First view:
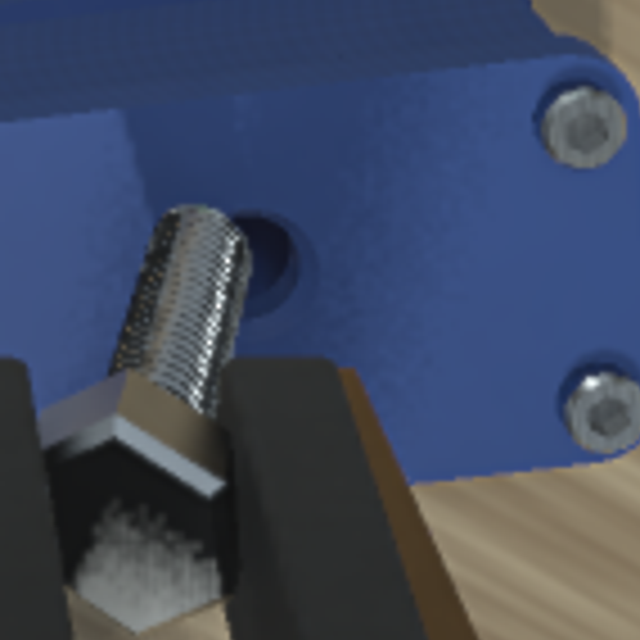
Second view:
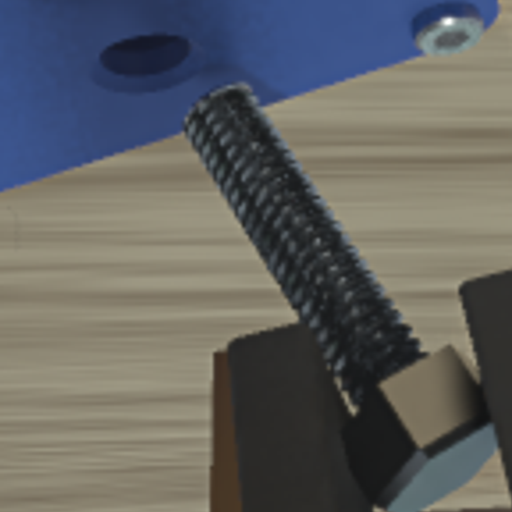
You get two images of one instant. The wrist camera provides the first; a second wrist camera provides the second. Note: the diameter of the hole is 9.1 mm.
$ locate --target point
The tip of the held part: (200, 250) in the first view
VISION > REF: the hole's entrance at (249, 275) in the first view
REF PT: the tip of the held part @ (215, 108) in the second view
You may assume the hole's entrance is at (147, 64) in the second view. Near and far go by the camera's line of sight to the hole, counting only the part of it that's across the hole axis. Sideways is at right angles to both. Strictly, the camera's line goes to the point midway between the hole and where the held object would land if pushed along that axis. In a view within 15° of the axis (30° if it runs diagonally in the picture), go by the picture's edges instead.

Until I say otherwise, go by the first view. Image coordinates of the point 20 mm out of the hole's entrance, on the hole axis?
(329, 438)

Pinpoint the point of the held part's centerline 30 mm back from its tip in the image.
(140, 476)

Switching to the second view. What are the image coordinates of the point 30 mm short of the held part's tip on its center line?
(403, 400)

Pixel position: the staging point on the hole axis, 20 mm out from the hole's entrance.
(177, 276)

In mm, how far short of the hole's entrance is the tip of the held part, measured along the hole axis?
4 mm

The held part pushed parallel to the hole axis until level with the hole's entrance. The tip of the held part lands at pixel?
(209, 71)

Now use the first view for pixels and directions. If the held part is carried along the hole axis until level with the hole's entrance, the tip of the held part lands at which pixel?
(188, 224)

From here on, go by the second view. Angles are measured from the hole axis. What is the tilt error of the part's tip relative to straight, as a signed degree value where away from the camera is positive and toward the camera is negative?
+3°

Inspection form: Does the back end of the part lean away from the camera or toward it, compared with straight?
The back end leans 3° toward the camera.

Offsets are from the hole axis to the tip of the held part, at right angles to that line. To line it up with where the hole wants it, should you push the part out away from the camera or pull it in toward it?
Pull in

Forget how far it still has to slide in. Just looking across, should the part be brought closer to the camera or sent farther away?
closer

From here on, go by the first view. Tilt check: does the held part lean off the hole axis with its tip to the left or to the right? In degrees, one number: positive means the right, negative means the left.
19

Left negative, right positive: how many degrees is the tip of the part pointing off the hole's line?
19°

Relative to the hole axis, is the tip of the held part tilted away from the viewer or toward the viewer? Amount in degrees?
Away, 12°

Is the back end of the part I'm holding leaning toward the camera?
Yes.
